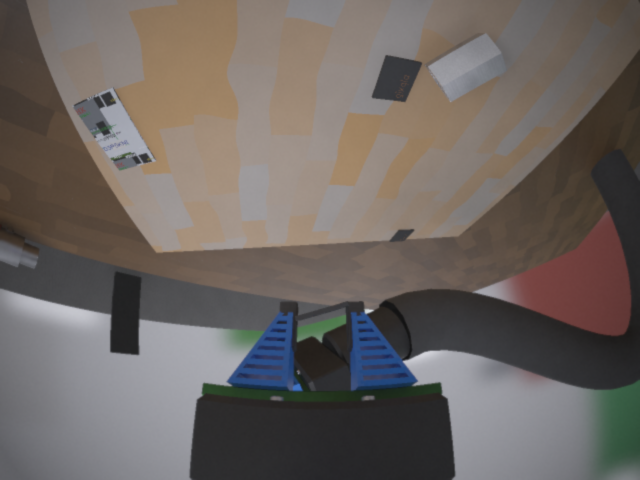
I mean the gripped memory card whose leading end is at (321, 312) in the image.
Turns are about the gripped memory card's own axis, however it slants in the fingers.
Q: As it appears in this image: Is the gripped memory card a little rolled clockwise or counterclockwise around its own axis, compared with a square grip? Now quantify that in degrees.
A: Counterclockwise, 16.4 degrees
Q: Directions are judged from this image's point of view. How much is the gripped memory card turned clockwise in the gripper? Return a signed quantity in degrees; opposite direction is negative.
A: -16.4
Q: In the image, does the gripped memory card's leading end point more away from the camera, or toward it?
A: Away
